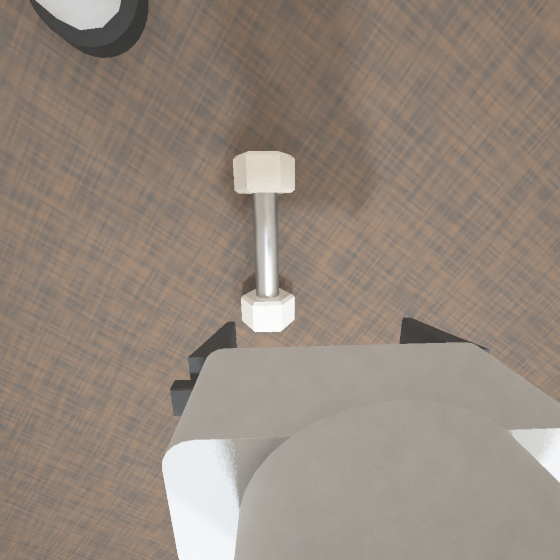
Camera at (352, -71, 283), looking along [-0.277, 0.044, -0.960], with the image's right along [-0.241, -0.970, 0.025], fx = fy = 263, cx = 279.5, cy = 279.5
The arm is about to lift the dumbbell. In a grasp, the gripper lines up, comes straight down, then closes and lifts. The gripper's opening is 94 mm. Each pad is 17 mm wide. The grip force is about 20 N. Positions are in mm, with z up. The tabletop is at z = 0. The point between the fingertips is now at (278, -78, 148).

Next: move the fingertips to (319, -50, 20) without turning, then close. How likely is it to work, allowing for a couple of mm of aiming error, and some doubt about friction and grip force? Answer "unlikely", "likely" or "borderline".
likely

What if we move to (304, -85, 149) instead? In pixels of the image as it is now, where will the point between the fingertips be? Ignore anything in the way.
(321, 286)

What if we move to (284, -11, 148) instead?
(201, 350)
